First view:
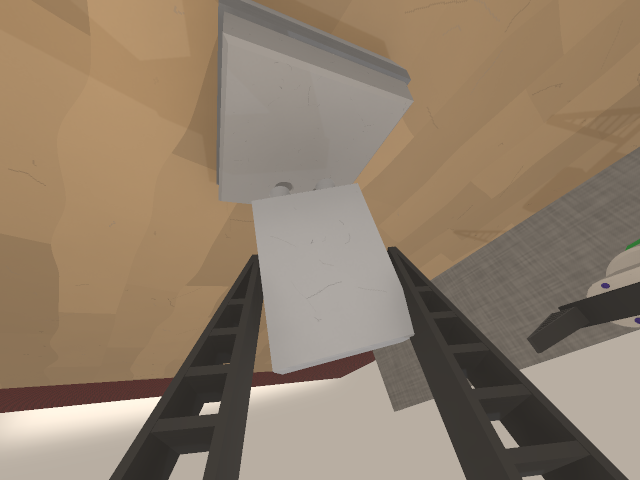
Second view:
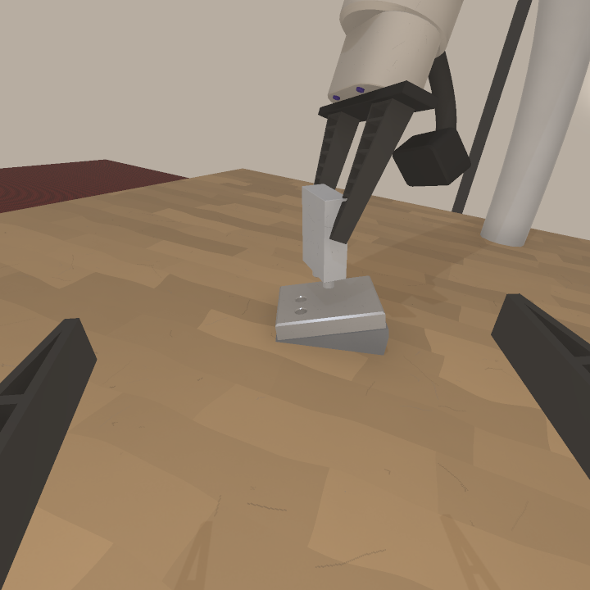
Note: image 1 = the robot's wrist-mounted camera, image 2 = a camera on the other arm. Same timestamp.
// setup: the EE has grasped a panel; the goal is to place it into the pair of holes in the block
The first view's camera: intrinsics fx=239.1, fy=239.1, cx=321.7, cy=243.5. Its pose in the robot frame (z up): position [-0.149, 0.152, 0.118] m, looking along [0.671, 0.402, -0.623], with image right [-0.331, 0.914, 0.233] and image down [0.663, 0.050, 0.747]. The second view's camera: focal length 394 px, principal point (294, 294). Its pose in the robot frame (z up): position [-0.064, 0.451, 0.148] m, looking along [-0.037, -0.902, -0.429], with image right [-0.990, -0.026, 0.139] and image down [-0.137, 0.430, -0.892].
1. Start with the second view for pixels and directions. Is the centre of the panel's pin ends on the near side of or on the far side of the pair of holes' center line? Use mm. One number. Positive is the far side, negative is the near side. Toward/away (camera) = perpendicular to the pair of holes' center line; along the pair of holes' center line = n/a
6.8
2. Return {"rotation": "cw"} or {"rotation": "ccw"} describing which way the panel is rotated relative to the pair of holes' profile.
{"rotation": "ccw"}
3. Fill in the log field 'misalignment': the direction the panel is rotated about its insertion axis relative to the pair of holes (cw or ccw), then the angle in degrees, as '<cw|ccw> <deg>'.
ccw 20
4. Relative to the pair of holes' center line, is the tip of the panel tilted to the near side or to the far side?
far side
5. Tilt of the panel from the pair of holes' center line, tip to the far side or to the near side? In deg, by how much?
4° to the far side
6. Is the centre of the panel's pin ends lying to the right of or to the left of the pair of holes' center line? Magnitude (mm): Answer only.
18.6 mm right
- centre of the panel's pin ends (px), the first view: (302, 188)
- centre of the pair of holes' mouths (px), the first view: (302, 190)
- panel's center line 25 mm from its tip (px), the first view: (315, 237)
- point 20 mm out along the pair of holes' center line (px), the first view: (306, 224)
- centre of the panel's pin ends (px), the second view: (323, 280)
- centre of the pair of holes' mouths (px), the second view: (300, 304)
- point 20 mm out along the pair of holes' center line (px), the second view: (297, 280)
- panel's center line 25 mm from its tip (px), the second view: (323, 249)
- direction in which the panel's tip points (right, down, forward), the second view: [0.02, 0.87, 0.49]
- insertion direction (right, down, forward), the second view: [0.14, 0.89, 0.43]
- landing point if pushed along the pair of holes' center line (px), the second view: (325, 297)
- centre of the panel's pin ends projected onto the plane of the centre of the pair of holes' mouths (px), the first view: (299, 163)
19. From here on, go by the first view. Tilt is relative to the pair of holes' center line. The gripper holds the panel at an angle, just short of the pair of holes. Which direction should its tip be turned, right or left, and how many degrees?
Right, 6 degrees
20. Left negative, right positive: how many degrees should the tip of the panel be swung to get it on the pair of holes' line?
6°
